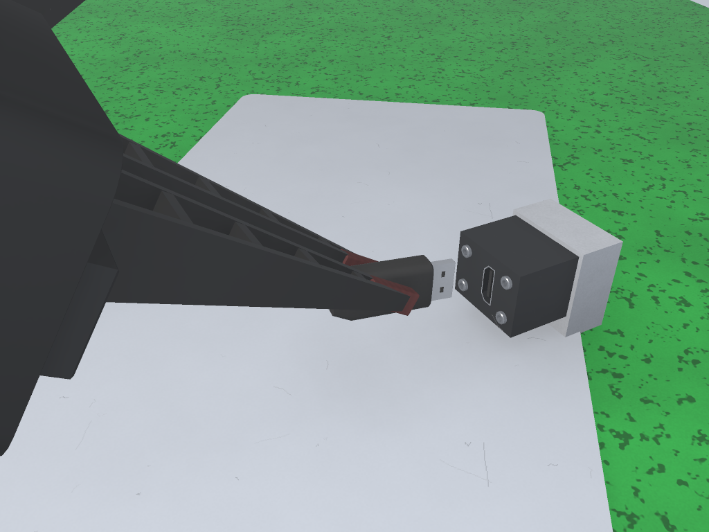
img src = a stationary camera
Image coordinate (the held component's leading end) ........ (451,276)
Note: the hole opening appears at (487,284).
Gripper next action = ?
Swing the held component's rear end 7.9° toward the bottom of the picture and 5.5° nearer to the camera, pivoting on its tip. Twist it 2.3° clockwise, as seen from its rear end. Shift the held component 6.6 mm toward the bottom of the picture and 5.9 mm further from the camera. Then slide it straight in.
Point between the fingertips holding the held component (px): (395,288)
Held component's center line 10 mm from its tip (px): (424,281)
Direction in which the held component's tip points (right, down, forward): [0.95, -0.15, 0.28]
